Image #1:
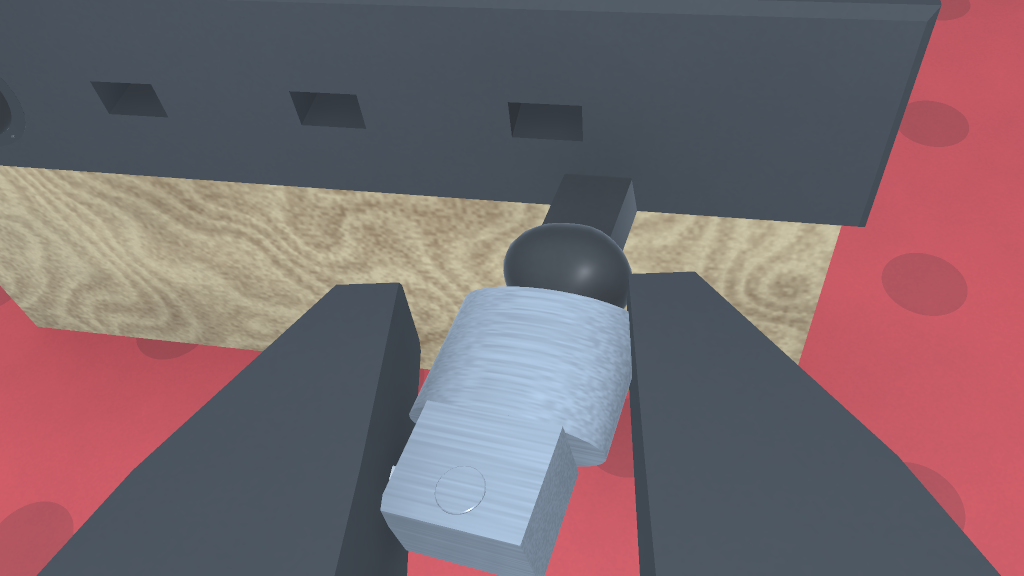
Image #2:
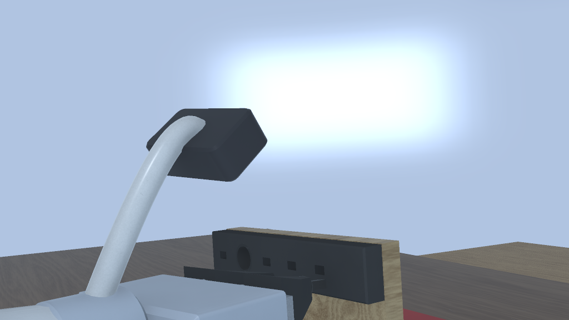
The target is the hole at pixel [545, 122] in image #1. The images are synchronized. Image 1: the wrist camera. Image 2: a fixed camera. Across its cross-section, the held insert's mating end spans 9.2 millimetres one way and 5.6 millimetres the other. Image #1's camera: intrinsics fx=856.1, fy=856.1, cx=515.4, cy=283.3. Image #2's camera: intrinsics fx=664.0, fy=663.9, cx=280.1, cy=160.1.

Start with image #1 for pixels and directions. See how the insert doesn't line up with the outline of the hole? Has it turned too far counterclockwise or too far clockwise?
counterclockwise
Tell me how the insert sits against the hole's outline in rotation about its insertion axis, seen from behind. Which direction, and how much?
Counterclockwise, 8.4 degrees
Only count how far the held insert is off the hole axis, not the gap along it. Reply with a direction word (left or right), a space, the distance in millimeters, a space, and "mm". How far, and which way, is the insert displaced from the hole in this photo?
right 9 mm
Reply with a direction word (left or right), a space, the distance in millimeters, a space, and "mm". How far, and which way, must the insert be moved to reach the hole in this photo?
left 9 mm
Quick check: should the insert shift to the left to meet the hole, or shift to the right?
It should shift to the left.
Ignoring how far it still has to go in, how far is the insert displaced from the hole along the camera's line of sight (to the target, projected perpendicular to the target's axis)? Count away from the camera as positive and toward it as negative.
+6 mm
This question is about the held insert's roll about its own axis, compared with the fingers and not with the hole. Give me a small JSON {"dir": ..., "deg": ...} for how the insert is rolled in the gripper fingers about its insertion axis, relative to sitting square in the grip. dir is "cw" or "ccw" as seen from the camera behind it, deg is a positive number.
{"dir": "ccw", "deg": 8.3}
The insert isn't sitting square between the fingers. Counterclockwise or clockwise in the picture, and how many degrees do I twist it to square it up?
Clockwise, 8.3°
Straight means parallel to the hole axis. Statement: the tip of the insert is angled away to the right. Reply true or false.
true
